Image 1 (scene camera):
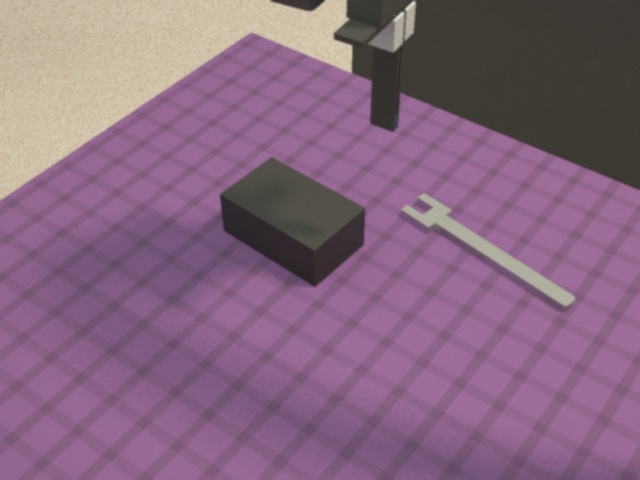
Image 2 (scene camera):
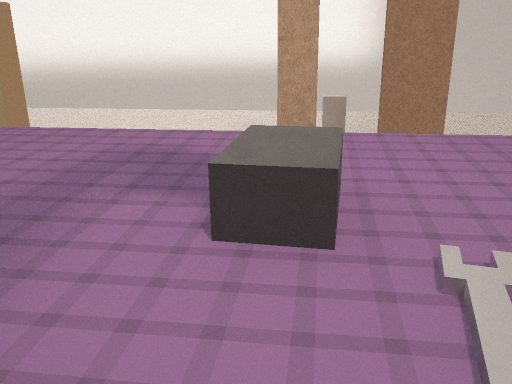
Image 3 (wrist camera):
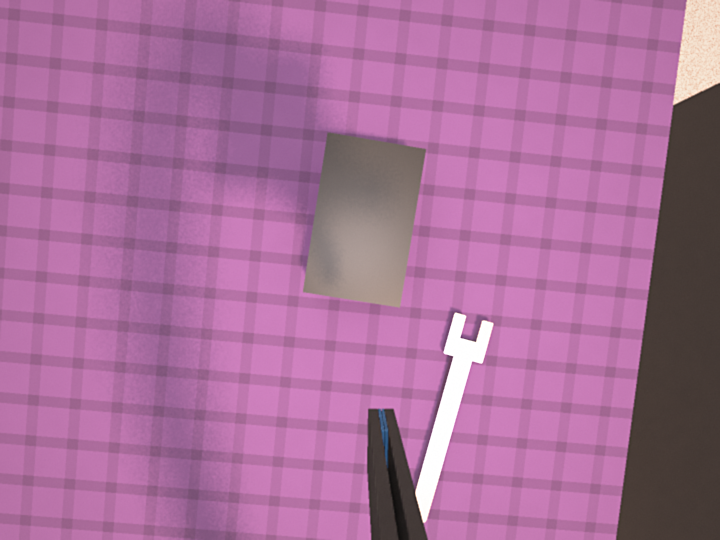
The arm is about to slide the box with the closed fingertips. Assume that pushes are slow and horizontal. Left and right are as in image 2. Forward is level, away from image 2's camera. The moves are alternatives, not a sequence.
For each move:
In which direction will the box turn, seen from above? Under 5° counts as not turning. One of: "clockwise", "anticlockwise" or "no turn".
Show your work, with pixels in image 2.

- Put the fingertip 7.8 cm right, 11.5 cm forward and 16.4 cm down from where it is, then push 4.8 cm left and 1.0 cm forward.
Center of mass: [285, 176]
Path: [385, 190] to [319, 187]
Looking along the push, its line passes 3.9 cm right of the center of mass.
Pushing on the right turns it counterclockwise.
Answer: anticlockwise

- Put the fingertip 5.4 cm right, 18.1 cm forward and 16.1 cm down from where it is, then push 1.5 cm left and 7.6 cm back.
Center of mass: [285, 176]
Path: [339, 163] to [336, 191]
Looking along the push, its line passes 3.4 cm left of the center of mass.
Pushing on the left turns it clockwise.
Answer: clockwise

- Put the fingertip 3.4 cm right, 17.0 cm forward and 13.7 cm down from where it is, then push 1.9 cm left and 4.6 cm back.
Center of mass: [285, 176]
Path: [318, 139] to [300, 153]
Looking along the push, its line passes 0.1 cm right of the center of mass.
That leaves almost no lever to turn it.
Answer: no turn

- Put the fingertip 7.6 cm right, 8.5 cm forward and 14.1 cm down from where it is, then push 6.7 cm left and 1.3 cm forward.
Center of mass: [285, 176]
Path: [397, 171] to [295, 167]
Looking along the push, its line passes 0.9 cm right of the center of mass.
Pushing on the right turns it counterclockwise.
Answer: anticlockwise

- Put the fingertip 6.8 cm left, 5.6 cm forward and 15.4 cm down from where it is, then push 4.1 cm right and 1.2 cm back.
Center of mass: [285, 176]
Path: [177, 207] to [242, 214]
Looking along the push, its line passes 5.3 cm right of the center of mass.
Pushing on the right turns it counterclockwise.
Answer: anticlockwise
